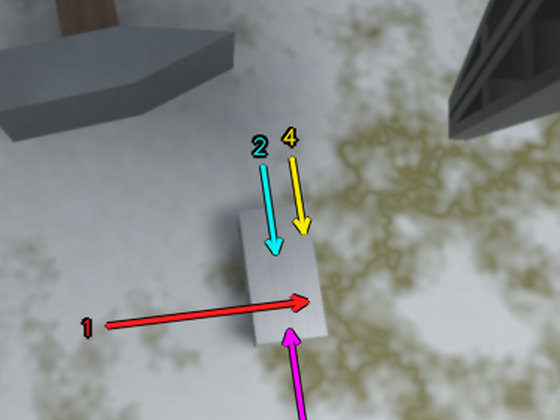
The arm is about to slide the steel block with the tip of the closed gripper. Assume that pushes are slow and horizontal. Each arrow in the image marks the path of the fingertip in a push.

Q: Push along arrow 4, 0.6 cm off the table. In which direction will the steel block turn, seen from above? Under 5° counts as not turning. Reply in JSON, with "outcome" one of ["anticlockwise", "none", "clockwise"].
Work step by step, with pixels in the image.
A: The push goes from [292, 158] to [303, 232].
In the image, it goes mostly down.
The center of mass is at [279, 277].
The push's line passes right of the center of mass.
Pushing down, right of the center of mass, turns it clockwise.
Answer: {"outcome": "clockwise"}
